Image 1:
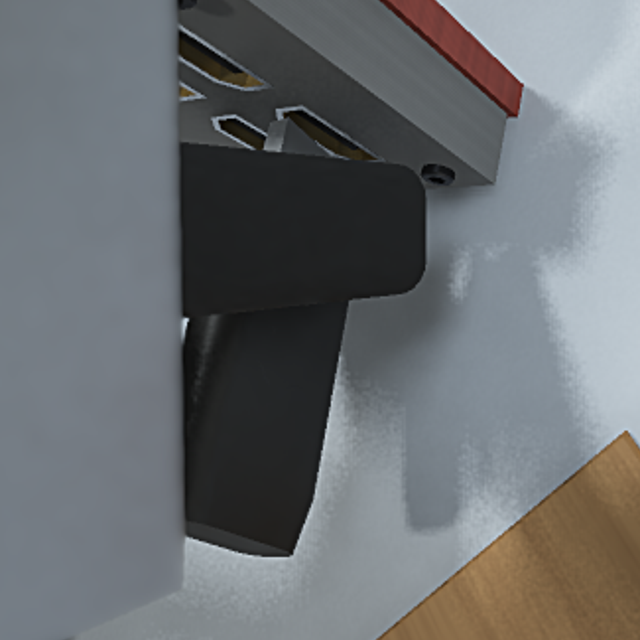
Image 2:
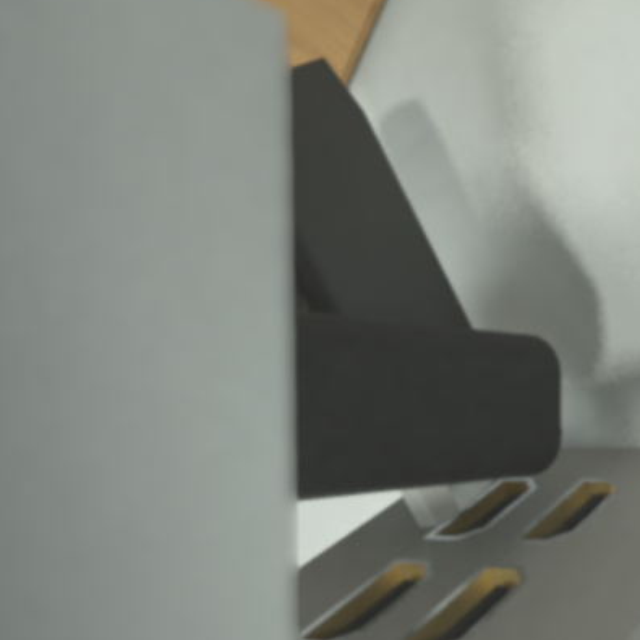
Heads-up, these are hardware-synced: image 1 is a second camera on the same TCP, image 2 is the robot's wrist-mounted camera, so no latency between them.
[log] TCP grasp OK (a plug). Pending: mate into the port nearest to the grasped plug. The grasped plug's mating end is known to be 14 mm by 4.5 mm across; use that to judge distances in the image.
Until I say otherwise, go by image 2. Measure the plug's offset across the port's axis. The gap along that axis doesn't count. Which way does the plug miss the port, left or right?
left

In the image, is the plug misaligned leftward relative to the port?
Yes

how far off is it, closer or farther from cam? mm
closer, 1.7 mm

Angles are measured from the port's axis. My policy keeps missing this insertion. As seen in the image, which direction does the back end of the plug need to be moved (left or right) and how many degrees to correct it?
Right, 13 degrees

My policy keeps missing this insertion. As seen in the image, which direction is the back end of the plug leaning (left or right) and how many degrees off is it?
Left, 13 degrees

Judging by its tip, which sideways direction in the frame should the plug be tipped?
Left

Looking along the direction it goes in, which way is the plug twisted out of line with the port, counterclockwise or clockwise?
It's twisted 3° clockwise out of line.
